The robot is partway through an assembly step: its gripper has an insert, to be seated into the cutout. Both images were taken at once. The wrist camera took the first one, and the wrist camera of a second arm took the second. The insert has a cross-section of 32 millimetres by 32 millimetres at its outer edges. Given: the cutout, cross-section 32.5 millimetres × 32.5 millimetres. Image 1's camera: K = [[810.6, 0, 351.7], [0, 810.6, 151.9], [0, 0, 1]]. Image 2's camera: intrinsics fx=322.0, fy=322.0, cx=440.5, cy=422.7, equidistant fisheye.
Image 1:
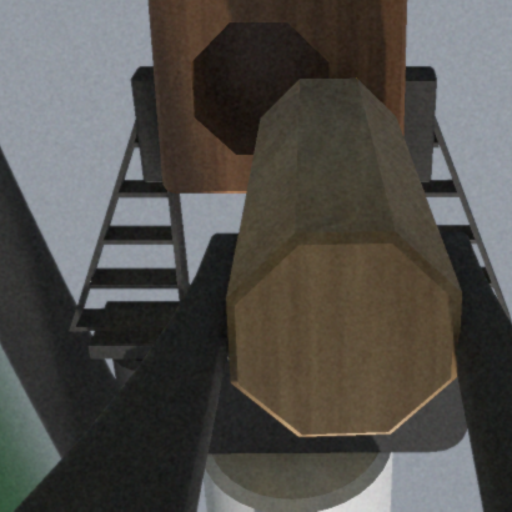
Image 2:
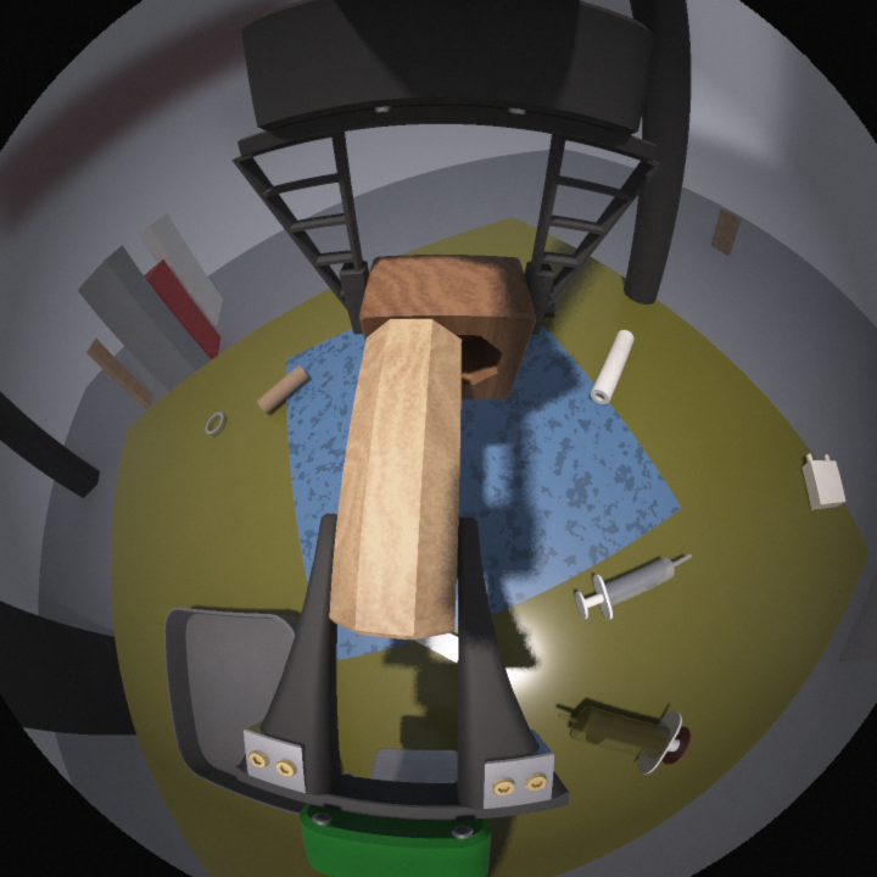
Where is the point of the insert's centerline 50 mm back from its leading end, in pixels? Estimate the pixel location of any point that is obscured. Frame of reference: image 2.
x=402, y=488
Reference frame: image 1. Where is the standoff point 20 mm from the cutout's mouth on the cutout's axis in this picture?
x=252, y=115
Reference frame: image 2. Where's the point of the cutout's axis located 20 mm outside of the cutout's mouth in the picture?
x=460, y=407
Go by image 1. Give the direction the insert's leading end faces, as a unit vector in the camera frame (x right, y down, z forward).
[-0.05, -0.32, 0.95]
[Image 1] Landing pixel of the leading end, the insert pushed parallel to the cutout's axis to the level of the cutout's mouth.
x=328, y=139
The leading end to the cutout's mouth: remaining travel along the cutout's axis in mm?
2.3 mm
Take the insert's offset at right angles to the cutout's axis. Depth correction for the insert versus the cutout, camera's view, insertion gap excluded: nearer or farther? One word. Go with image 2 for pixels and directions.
farther
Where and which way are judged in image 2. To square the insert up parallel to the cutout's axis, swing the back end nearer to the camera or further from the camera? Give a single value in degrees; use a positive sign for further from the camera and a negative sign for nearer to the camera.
-1
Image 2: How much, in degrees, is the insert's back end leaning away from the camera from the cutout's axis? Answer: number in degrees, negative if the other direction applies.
1
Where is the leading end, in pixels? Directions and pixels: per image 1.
x=328, y=142
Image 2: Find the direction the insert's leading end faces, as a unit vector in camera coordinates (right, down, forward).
[0.04, -0.91, 0.41]
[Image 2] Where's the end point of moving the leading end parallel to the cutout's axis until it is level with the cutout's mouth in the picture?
x=415, y=342
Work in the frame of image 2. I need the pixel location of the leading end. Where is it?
x=414, y=347
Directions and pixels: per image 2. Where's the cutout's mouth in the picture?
x=458, y=362
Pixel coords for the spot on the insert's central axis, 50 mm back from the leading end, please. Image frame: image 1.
x=335, y=226
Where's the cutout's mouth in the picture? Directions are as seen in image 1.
x=261, y=90
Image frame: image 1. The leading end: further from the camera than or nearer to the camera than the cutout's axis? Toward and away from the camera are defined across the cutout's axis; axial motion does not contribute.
further
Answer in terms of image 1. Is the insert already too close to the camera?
No
